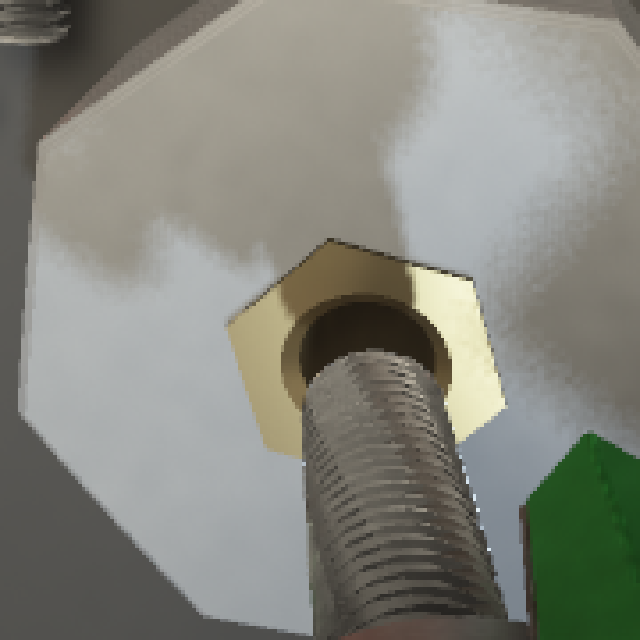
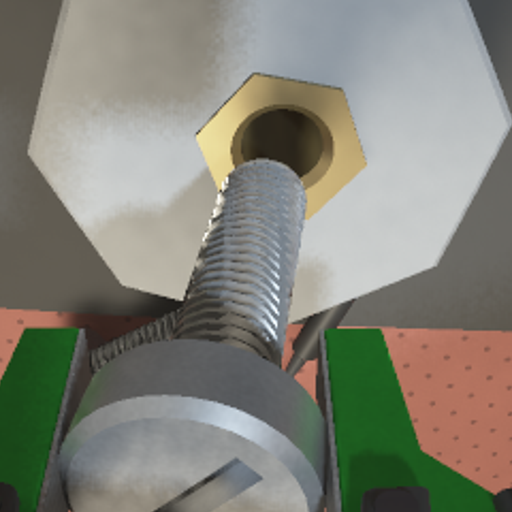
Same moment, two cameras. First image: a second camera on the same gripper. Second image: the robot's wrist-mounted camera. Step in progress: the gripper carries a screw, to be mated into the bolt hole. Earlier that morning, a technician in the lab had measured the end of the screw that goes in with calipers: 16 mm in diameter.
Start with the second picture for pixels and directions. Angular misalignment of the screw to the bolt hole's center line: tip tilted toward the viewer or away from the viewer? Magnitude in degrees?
away, 5.3°
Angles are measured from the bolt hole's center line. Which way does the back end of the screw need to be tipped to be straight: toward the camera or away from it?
The back end needs to be tipped away from the camera.
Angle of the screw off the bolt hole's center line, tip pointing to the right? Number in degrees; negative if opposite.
7.4
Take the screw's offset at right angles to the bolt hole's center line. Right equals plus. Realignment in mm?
4.0 mm
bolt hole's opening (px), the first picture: (366, 369)
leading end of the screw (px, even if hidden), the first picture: (372, 411)
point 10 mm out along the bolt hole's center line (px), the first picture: (359, 407)
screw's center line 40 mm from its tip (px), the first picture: (406, 603)
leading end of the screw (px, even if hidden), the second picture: (264, 196)
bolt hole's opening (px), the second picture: (282, 150)
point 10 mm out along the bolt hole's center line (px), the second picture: (284, 176)
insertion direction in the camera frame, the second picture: [-0.01, -0.56, 0.83]
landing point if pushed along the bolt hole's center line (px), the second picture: (262, 151)
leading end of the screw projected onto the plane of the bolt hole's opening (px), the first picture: (383, 345)
